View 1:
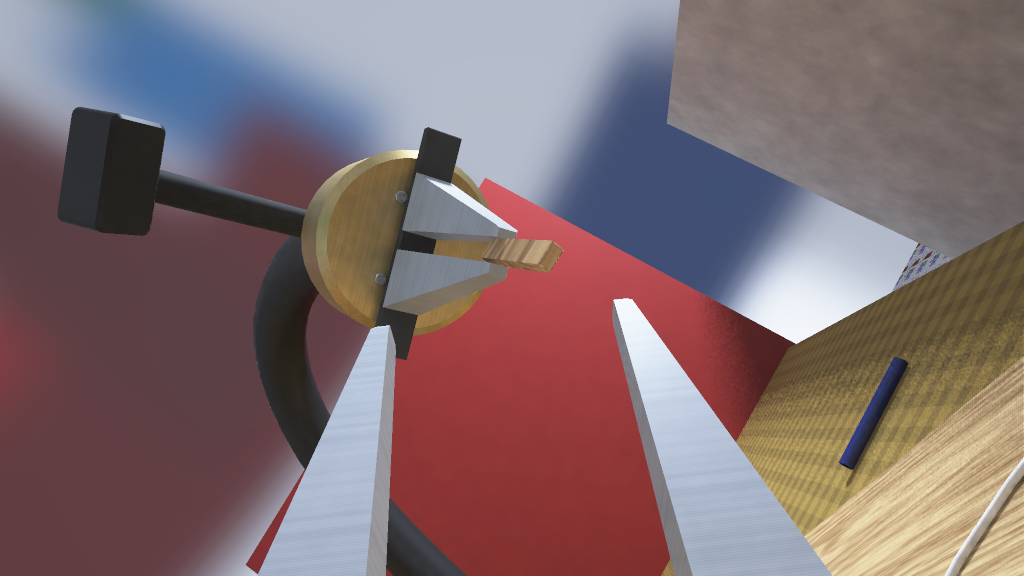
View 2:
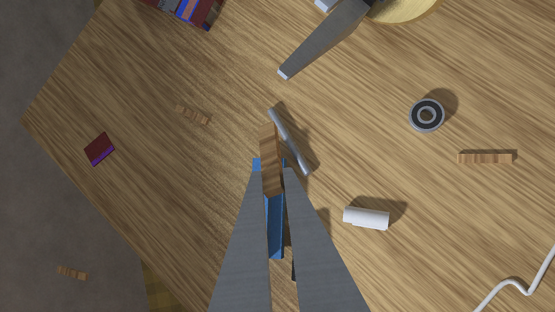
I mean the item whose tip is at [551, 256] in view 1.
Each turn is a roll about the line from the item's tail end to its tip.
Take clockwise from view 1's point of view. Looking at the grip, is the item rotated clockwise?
Yes
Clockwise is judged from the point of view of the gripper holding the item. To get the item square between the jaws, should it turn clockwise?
Yes
